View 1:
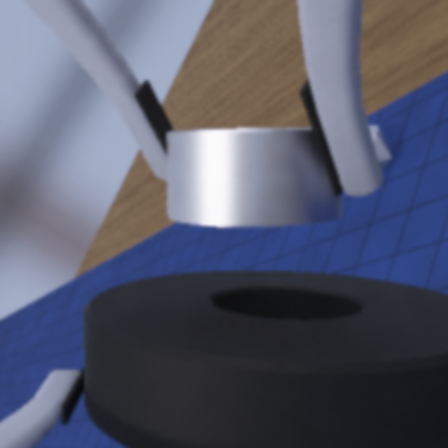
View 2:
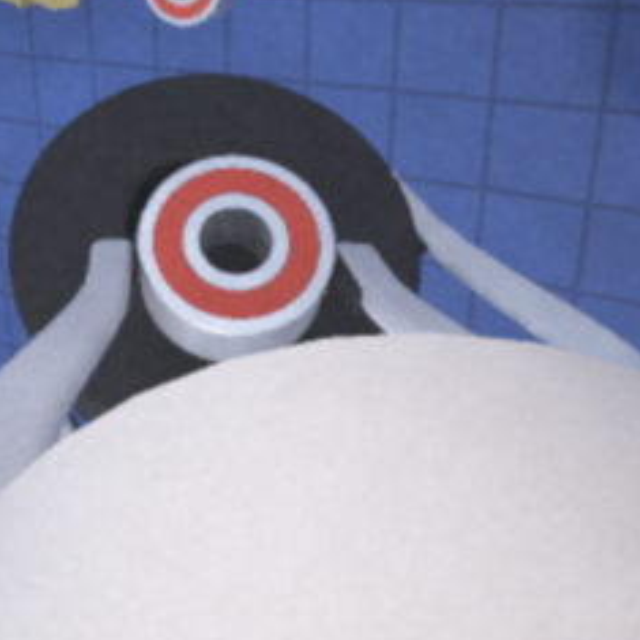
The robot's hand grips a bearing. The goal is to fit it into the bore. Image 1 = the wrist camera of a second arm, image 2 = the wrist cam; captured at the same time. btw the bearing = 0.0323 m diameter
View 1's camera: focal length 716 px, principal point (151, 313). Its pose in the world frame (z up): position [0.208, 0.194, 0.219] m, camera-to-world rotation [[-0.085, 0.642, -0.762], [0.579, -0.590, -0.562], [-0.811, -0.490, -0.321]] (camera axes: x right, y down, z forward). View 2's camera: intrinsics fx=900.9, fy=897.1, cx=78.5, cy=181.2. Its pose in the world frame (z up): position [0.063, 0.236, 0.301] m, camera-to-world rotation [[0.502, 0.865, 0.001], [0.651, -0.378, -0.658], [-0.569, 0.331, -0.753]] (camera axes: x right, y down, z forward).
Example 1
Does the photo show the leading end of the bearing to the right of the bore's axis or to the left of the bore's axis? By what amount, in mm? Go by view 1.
Left, 7.3 mm
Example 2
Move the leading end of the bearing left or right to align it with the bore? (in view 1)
Right
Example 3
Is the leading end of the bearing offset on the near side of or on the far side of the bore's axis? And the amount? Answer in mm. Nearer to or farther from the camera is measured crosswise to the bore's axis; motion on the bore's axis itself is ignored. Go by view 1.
Near side, 19.1 mm
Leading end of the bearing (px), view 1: (253, 216)
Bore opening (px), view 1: (286, 300)
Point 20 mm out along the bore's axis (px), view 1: (291, 209)
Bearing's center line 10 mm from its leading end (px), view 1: (254, 162)
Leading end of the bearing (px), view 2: (230, 275)
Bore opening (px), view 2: (204, 222)
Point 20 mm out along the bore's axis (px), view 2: (209, 177)
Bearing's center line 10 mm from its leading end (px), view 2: (233, 253)
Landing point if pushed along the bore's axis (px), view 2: (222, 313)
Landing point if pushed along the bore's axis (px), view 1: (249, 320)
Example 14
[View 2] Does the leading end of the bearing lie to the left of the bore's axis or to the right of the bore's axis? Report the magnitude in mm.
Right, 6.5 mm
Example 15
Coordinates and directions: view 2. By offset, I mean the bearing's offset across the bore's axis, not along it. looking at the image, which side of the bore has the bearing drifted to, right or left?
right
